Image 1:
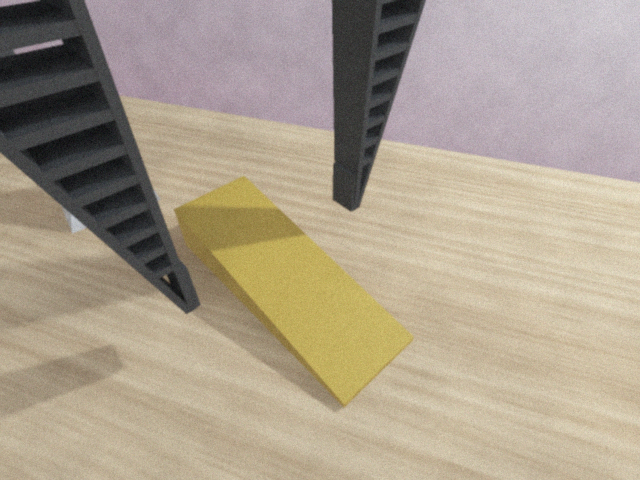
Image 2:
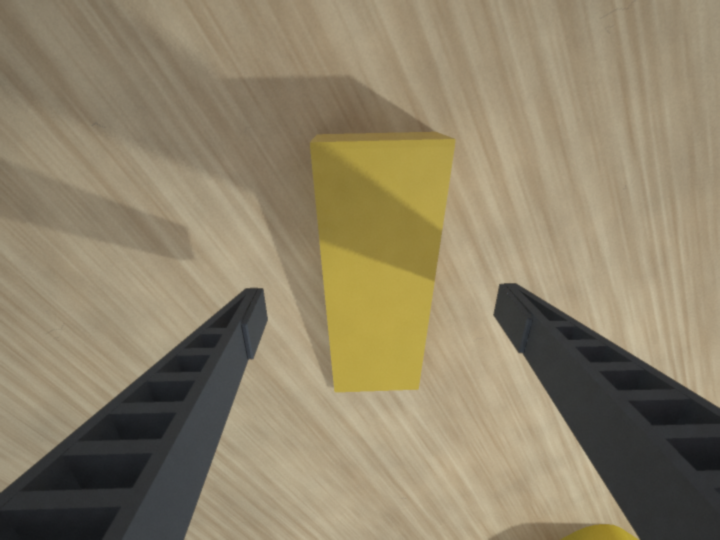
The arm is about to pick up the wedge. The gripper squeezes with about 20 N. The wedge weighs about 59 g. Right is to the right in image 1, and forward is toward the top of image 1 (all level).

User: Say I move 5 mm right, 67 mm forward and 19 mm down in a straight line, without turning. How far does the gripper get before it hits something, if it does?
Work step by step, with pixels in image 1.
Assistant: Path of the gripper's tip: (275, 245) to (295, 189)
Height above the table: 24 mm to 4 mm
After 28 mm, a finger hits the wedge at (207, 250).
Answer: About 28 mm
